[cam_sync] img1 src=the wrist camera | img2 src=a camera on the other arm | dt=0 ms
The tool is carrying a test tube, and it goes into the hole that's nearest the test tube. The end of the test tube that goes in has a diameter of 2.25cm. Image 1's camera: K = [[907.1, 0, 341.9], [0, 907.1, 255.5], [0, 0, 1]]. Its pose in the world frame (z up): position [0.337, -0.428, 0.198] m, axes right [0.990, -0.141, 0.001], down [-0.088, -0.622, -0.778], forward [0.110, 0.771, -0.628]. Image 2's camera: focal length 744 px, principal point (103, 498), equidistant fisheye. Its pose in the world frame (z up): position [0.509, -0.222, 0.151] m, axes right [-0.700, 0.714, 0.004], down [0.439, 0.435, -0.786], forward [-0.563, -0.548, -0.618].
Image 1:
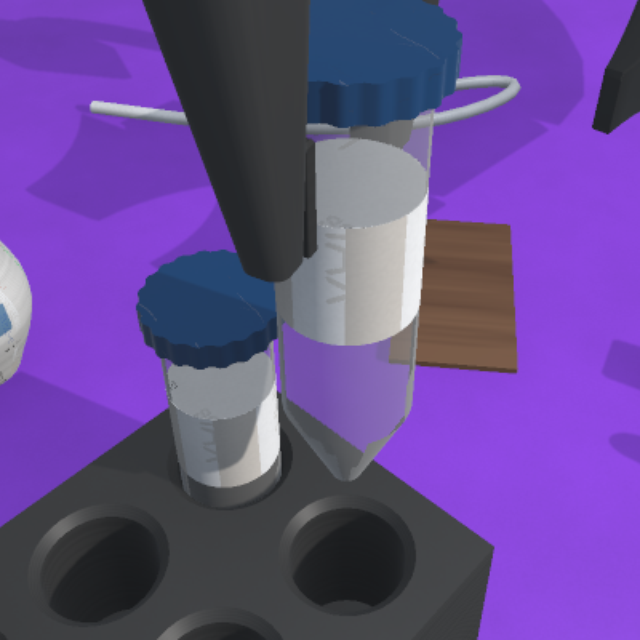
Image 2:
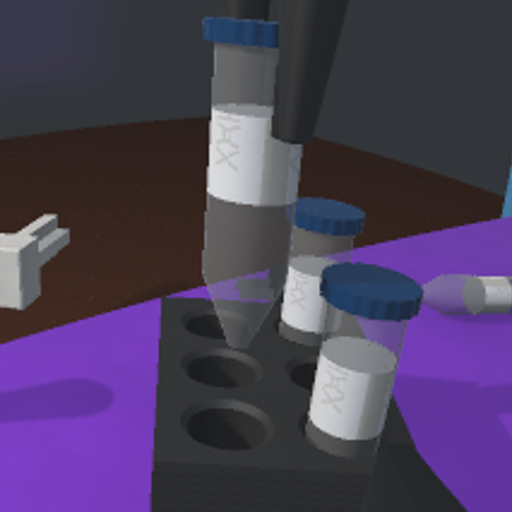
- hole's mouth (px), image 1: (347, 551)
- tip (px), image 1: (346, 468)
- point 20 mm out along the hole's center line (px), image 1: (347, 491)
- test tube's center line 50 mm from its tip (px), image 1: (348, 259)
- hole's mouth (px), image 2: (227, 423)
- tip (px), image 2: (237, 344)
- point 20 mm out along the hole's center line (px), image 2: (234, 363)
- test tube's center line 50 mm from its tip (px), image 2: (254, 166)
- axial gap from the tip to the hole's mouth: 26.1 mm
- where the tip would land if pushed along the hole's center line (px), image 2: (229, 423)
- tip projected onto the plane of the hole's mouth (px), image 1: (346, 549)
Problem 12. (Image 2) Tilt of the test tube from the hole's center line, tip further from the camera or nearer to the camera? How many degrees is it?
0°
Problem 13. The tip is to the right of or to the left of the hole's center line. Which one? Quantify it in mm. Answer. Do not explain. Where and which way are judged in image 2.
right, 0.5 mm
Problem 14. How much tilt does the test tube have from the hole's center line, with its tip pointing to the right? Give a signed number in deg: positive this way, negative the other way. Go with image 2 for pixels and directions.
0
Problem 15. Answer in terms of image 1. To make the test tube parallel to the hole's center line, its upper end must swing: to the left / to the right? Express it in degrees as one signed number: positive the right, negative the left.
0
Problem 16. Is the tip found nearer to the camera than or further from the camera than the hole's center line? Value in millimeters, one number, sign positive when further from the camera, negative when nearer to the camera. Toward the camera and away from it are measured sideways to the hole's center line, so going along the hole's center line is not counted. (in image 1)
0.4
